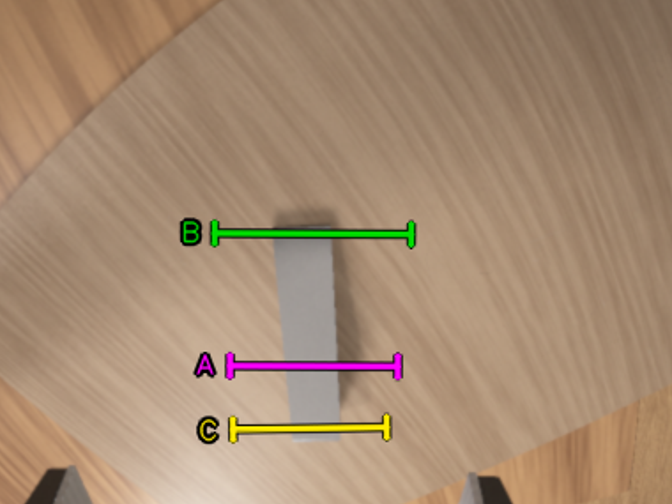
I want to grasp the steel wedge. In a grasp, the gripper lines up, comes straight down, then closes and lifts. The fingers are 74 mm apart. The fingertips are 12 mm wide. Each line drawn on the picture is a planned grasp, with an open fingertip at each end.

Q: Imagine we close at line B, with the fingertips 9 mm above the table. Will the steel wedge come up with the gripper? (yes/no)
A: no
